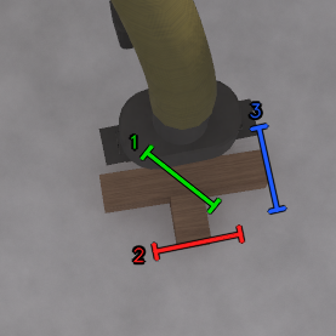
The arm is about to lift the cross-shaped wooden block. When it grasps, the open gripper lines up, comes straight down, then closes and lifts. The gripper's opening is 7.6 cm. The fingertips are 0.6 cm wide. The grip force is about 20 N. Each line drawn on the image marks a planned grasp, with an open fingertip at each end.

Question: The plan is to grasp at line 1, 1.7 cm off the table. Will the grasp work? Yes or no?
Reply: Yes
